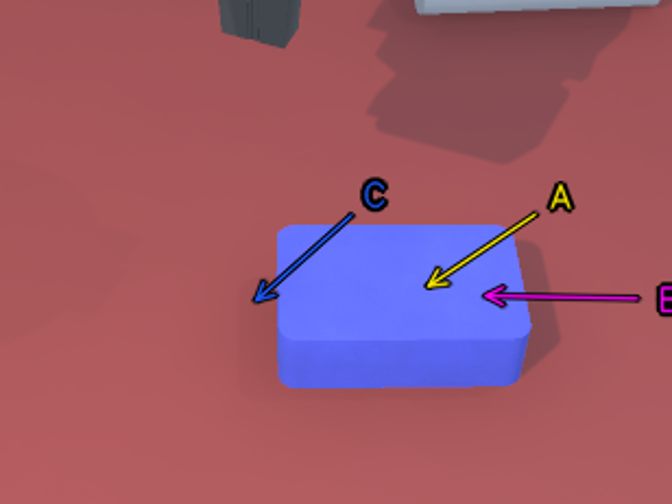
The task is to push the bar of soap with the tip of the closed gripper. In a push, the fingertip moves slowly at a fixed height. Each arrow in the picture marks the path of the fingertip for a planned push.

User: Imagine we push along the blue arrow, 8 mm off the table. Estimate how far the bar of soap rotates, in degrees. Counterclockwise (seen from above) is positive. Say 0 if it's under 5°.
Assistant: 29
